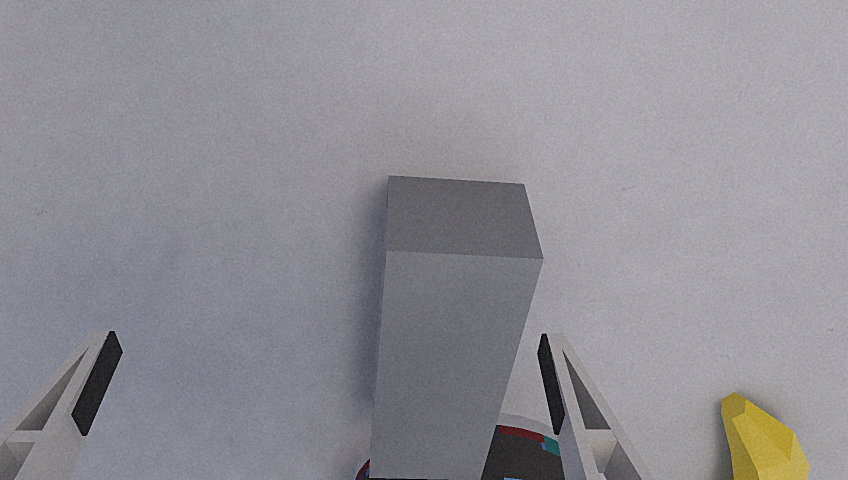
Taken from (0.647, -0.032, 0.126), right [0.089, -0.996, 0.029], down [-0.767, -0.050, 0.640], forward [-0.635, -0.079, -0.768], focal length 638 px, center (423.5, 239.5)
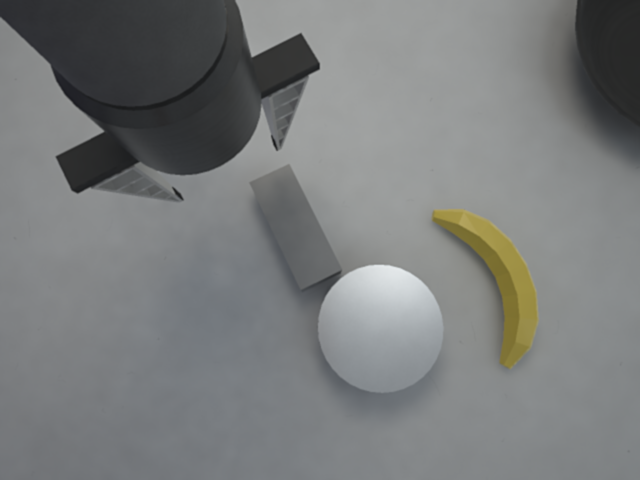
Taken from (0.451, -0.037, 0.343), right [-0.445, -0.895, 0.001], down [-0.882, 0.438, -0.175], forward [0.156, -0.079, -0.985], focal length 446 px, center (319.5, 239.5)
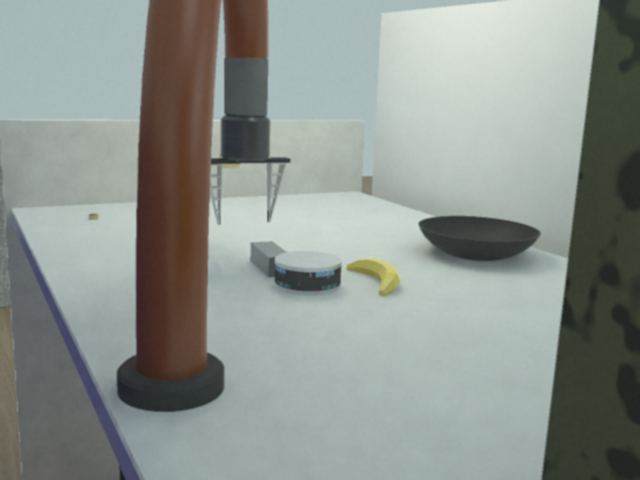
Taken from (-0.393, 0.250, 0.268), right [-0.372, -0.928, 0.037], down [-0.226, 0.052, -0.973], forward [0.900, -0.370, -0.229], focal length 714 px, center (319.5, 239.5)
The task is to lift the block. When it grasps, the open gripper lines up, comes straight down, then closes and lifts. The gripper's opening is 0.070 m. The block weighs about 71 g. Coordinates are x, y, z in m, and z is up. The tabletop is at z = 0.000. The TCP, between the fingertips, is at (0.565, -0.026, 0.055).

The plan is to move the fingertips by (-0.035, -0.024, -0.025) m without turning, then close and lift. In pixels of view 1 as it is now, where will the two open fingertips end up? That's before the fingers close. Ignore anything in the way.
(293, 363) and (589, 364)

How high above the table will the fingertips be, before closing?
0.030 m

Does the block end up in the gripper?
No.

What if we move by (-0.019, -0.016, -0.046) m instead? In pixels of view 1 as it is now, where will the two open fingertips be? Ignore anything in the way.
(269, 248) and (556, 251)

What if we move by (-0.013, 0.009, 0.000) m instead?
(80, 388) and (474, 388)

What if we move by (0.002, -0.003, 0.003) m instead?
(126, 348) and (562, 350)

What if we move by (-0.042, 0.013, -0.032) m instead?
(144, 353) and (431, 355)

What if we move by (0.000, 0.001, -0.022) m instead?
(155, 253) and (517, 257)
